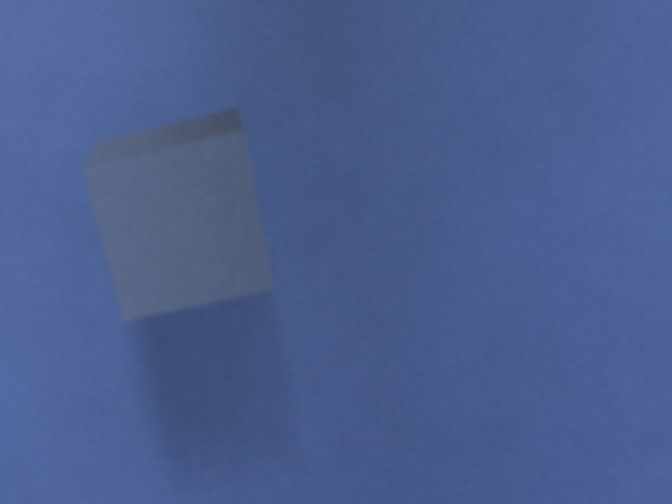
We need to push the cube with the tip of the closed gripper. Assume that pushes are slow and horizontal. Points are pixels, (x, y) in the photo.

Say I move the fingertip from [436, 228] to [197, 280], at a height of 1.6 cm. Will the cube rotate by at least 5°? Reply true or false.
true
